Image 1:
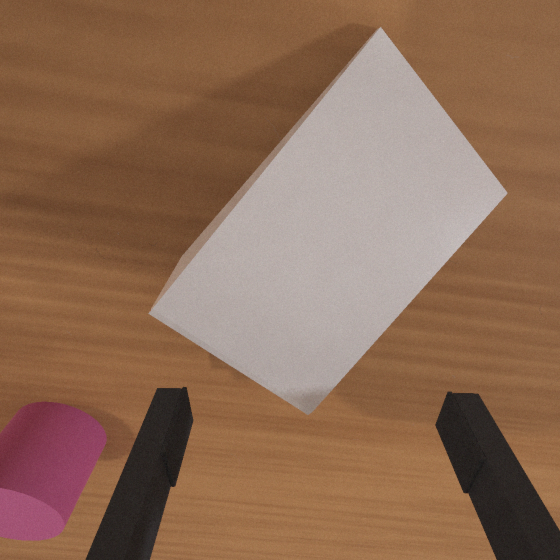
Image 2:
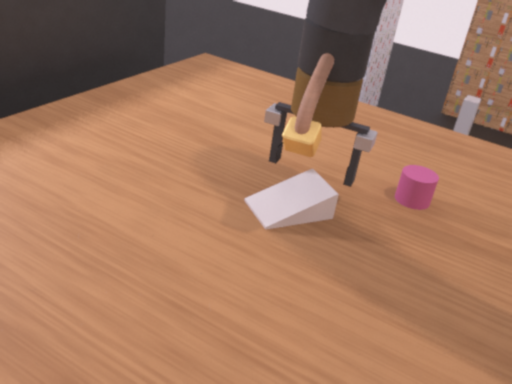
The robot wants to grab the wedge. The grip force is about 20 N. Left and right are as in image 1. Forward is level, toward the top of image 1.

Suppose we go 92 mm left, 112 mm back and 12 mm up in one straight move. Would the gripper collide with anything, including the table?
Yes
